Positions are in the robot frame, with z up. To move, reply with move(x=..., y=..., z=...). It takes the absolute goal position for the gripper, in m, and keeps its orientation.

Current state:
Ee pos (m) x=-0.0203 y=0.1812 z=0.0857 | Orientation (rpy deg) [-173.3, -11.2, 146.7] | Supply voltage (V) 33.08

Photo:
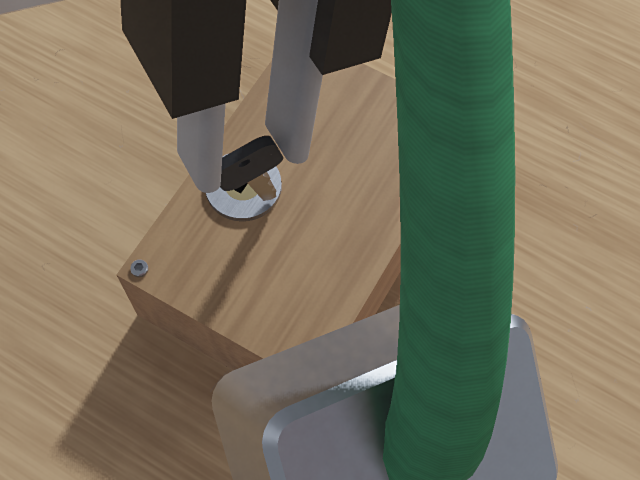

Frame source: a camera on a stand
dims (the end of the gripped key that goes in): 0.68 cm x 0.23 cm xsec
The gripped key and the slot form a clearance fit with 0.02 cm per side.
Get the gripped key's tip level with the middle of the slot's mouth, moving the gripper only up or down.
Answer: move(x=-0.0203, y=0.1812, z=0.0834)
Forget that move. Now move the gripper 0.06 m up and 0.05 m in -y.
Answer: move(x=-0.0203, y=0.1312, z=0.1457)
